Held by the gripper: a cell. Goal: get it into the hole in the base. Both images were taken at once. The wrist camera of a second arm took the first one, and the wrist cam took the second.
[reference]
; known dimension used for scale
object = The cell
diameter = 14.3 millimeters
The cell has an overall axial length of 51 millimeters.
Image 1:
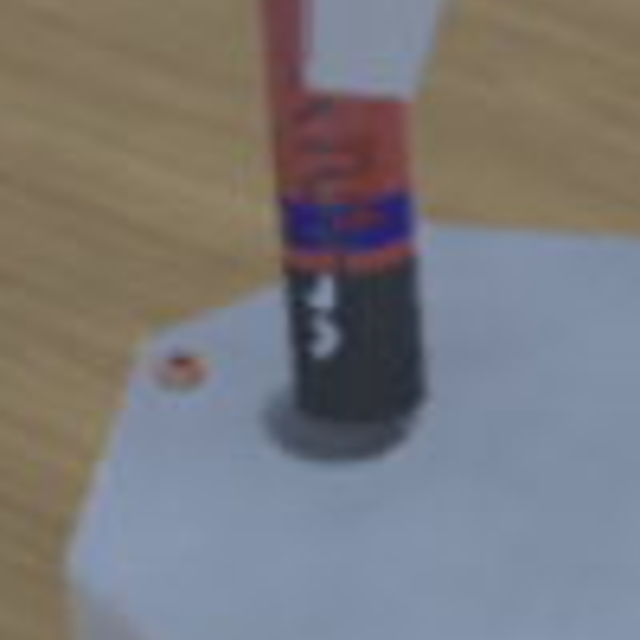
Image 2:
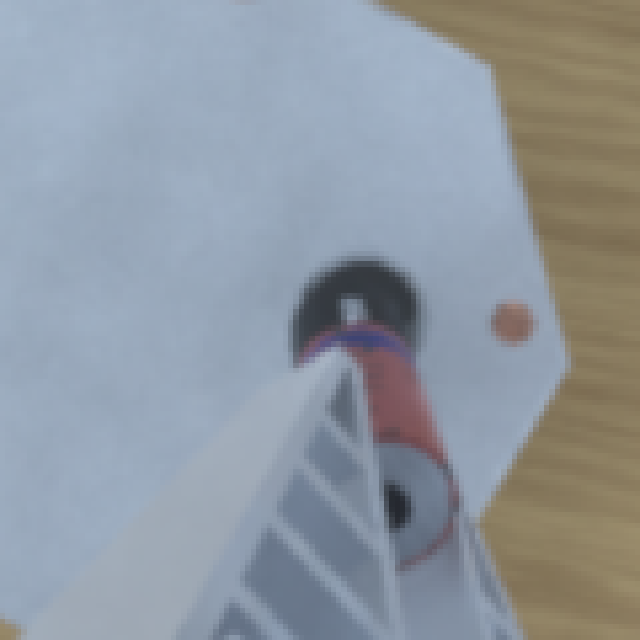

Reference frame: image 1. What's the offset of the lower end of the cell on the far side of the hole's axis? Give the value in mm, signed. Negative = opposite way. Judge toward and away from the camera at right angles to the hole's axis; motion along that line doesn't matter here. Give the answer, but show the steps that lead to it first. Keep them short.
Tip at (361, 401), hole at (339, 417)
Gap along the axis ≈ 1.7 mm
Pushed straight in, it lands at (362, 414)
Its miss has a component of 2.2 px to the far side
Scale that way ≈ 5.44 px/mm
Offset = 2.2 / 5.44 = 0.4 mm
Final answer: +0.4

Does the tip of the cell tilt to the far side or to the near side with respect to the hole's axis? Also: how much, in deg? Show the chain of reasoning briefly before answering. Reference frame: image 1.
If it were straight, the cell would be seen about 54° from end-on
It's seen about 67° from end-on
Its back end leans 67 - 54 = 13° to the far side, so its tip points to the near side
Final answer: 13 degrees to the near side

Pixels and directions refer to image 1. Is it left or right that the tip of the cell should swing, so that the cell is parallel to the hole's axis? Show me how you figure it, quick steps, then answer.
Tip at (361, 401)
30 mm back along its center line: (339, 134)
If it were straight, that would be at (355, 161)
The difference has a component of 15.4 px left
At about 9.82 px/mm, that's 15.4 / 9.82 = 1.6 mm
Its back end leans asin(1.6 / 30) = 3° that way, so its tip points right
Final answer: left

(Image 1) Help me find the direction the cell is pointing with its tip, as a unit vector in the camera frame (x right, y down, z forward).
[0.03, 0.90, 0.43]

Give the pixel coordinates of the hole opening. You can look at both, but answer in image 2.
(362, 318)

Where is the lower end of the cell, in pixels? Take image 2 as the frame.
(345, 330)

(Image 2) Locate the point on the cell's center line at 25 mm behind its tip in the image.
(362, 405)

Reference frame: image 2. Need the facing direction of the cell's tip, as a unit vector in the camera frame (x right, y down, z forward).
[-0.08, -0.28, 0.96]

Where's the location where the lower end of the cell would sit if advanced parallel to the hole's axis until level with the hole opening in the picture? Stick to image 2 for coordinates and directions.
(346, 328)
